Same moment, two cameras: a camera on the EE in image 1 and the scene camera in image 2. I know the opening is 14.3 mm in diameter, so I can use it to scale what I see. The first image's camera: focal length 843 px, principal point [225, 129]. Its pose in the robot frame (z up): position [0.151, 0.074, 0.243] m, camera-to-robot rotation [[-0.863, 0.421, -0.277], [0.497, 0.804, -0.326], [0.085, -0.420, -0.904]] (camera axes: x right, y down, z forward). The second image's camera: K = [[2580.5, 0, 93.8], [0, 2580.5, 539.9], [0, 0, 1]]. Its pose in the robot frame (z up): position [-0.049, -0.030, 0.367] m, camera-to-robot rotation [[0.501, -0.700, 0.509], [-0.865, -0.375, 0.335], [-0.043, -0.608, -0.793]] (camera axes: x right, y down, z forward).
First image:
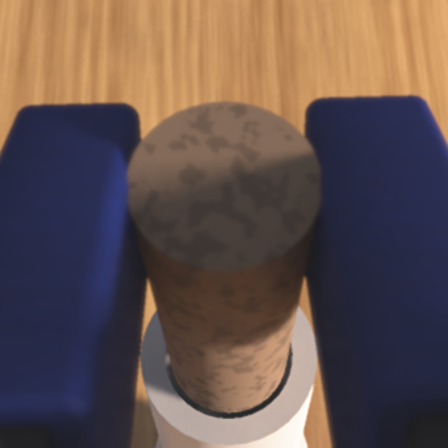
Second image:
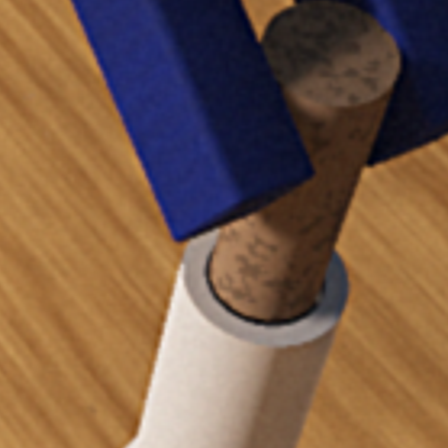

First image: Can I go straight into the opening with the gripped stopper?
Yes. It's lined up and straight, so slide it straight in.
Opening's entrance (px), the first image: [228, 353]
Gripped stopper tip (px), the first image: [228, 353]
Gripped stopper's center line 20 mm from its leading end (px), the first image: [226, 279]
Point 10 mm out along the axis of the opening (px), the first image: [227, 319]
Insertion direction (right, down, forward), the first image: [0.01, 0.57, 0.82]
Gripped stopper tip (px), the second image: [265, 275]
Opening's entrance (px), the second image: [265, 277]
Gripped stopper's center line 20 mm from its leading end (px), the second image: [298, 163]
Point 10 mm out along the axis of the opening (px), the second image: [281, 223]
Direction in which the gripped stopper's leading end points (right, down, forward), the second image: [-0.12, 0.53, 0.84]
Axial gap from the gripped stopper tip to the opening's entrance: 0.2 mm
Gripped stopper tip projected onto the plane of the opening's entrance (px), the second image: [265, 276]
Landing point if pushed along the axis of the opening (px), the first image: [228, 354]
